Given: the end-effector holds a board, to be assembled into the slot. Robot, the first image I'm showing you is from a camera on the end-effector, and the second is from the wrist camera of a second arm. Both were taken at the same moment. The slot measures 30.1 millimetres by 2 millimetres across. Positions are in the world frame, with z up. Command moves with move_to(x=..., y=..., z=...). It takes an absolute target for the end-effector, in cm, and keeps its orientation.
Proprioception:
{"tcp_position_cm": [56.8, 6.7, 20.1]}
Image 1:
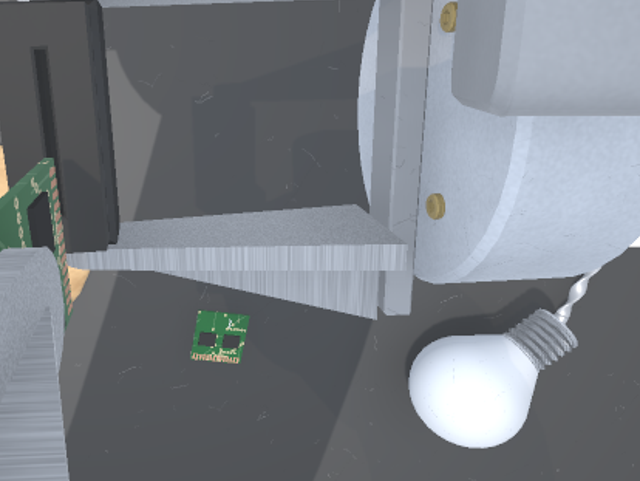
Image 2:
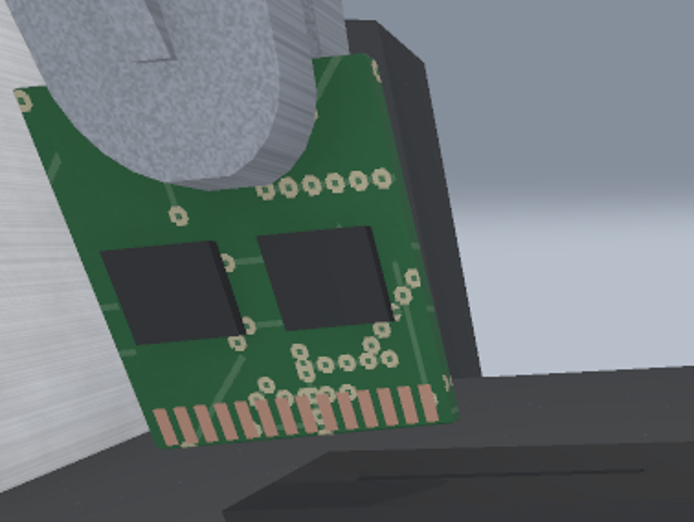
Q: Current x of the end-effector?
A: 56.8

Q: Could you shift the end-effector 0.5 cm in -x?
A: move_to(x=56.3, y=6.7, z=20.1)

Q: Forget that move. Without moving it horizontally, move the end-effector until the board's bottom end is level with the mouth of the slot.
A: move_to(x=56.8, y=6.7, z=19.6)
